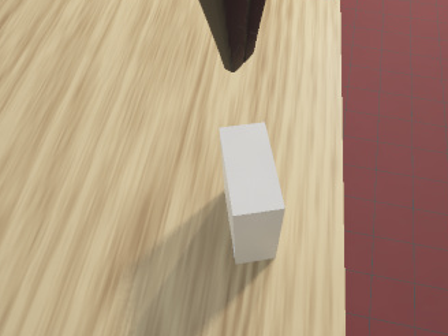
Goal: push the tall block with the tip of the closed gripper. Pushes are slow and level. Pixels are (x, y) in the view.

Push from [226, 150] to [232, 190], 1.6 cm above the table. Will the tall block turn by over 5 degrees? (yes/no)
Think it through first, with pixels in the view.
In the view, it goes mostly down.
The center of mass is at [249, 197]. Projected to the push's height, it's at [249, 210].
The push's line passes left of the center of mass.
Pushing down, left of the center of mass, turns it counterclockwise.
Answer: yes
